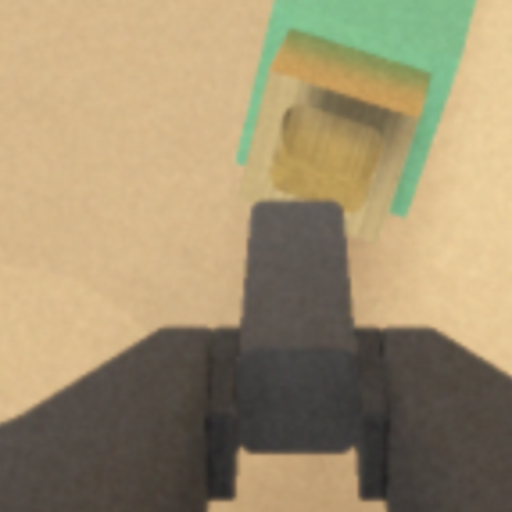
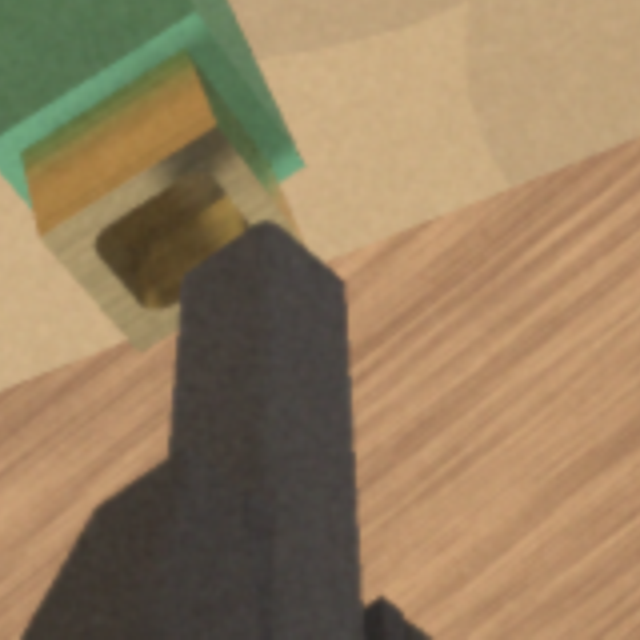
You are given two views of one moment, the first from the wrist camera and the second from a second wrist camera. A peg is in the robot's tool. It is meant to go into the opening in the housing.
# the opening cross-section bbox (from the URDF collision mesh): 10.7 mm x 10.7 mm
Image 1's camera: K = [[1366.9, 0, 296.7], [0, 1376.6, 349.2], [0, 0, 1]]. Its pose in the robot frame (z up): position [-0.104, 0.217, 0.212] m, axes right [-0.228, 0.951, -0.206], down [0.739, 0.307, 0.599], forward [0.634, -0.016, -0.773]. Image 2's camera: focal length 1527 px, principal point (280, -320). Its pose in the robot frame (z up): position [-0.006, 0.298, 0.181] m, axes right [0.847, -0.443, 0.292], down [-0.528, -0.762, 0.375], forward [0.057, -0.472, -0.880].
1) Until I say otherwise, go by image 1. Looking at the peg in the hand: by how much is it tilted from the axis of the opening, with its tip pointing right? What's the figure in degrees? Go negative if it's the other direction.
-7

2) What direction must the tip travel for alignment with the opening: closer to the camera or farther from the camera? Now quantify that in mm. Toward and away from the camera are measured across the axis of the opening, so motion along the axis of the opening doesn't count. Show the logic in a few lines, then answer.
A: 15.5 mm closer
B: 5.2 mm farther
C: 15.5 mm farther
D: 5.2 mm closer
Image 1: tip at (297, 244), opening at (325, 159)
Image 2: tip at (263, 285), opening at (177, 242)
Let g be the gap along the axis, d the offset away from image 1's camera, and s the offset to the right in image 1
s ≈ 0.4 mm
In image 1 it looks 8.9 mm out along the axis: 0.52 g + 0.85 d = 8.9
In image 2 it looks 5.0 mm out along the axis: 0.7 g - 0.14 d - 0.7 s = 5.0
Solving: g = 8.6 mm, d = 5.2 mm
Final answer: D

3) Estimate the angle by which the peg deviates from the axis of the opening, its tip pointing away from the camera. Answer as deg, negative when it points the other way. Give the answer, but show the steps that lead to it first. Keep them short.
Tip at (297, 244)
30 mm back along its center line: (297, 379)
If it were straight, that would be at (223, 438)
The difference has a component of 71.1 px closer to the camera
At about 9.03 px/mm, that's 71.1 / 9.03 = 7.9 mm
Its rear end leans asin(7.9 / 30) = 15° that way, so its tip points farther from the camera
Final answer: 15

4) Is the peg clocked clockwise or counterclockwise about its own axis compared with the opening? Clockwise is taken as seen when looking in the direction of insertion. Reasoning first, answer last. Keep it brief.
Across its tip, its midline runs from (250, 244) to (343, 244)
Matched to the opening, that would run from (251, 233) to (342, 255)
So it's rolled about 15° counterclockwise
Final answer: Counterclockwise
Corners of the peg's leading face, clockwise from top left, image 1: (249, 200), (344, 200), (343, 287), (251, 287)
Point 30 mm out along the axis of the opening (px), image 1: (259, 331)
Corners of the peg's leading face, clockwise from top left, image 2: (173, 282), (267, 213), (354, 288), (260, 354)
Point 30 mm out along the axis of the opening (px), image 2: (292, 586)
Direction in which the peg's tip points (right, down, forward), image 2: [0.00, -0.38, 0.92]
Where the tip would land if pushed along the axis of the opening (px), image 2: (232, 206)
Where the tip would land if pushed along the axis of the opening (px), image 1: (313, 200)
